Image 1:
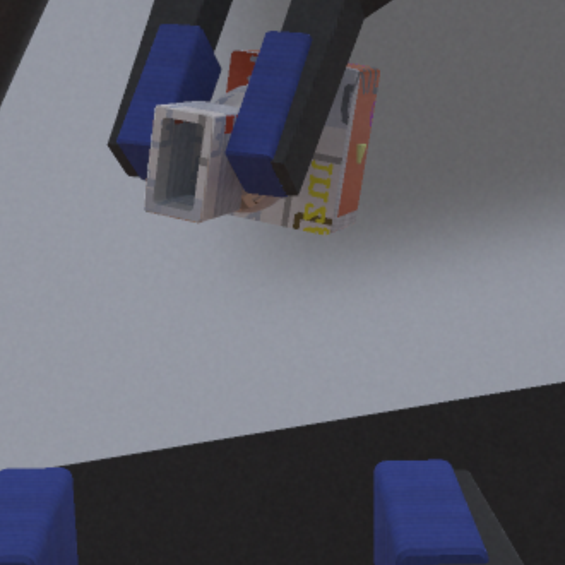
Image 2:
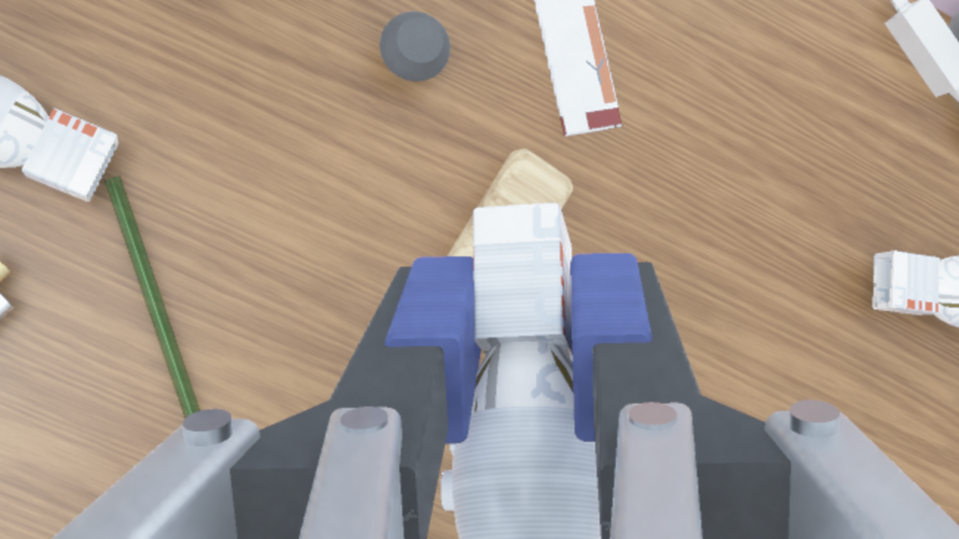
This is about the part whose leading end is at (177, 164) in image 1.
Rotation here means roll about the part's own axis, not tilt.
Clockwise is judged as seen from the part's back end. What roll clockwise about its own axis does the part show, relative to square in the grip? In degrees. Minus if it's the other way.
-5
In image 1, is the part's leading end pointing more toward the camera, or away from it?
Toward
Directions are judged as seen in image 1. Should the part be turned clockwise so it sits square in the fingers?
No
